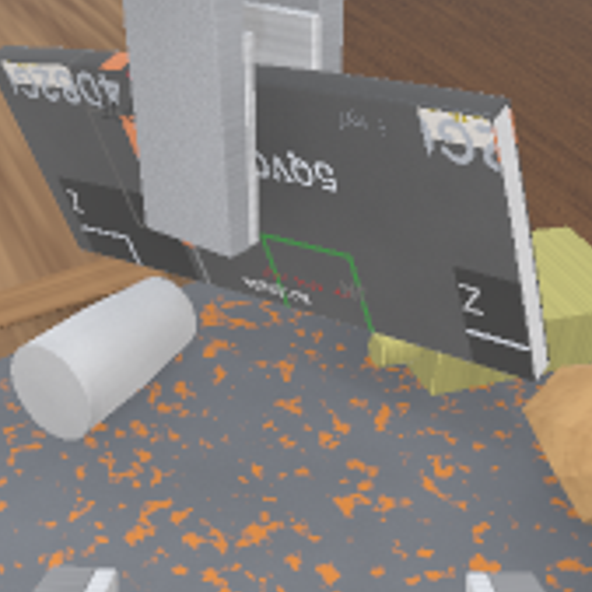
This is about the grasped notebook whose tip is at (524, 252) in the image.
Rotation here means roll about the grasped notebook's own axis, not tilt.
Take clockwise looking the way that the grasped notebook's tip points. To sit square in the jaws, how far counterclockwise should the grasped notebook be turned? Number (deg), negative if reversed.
+18

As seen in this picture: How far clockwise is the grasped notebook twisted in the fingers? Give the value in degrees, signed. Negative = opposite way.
-18

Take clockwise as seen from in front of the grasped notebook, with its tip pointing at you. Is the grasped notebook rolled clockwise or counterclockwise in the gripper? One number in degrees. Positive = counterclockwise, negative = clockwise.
+18

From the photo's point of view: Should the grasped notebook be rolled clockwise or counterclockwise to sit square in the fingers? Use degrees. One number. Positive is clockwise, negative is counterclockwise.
+18
